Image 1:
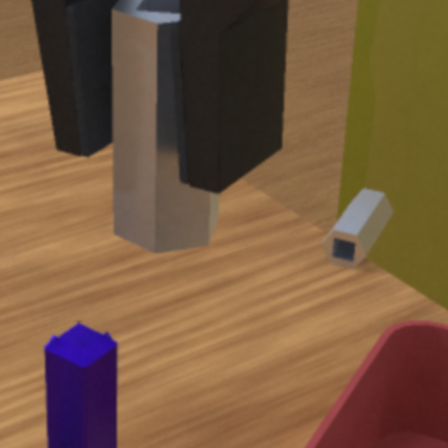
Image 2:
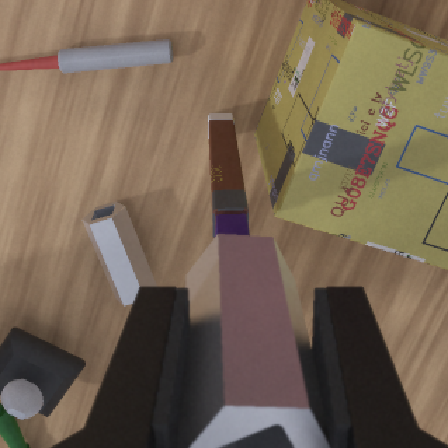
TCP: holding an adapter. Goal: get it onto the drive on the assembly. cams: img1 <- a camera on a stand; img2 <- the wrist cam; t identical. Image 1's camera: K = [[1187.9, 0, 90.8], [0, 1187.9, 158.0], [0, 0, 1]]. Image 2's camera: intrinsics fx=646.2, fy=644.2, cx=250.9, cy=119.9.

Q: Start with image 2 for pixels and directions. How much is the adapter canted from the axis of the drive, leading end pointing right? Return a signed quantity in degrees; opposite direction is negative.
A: +1

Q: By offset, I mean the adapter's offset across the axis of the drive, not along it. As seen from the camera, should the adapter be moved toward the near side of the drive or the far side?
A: far

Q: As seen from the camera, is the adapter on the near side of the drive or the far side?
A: near

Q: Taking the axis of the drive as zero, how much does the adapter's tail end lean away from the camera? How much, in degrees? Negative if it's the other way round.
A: 0

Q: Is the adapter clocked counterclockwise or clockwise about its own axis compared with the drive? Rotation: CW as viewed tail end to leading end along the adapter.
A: counterclockwise

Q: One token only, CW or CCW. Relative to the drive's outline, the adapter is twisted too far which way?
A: CCW
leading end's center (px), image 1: (166, 227)
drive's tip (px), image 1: (80, 335)
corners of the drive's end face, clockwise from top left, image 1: (49, 337), (78, 317), (112, 333), (83, 354)
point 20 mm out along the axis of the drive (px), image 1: (79, 235)
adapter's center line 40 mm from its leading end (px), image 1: (169, 23)
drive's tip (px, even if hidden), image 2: (245, 362)
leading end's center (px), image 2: (241, 276)
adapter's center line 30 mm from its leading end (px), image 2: (252, 388)
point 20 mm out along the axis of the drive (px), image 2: (252, 434)
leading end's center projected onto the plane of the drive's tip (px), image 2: (238, 252)
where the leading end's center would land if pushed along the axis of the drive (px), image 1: (165, 268)
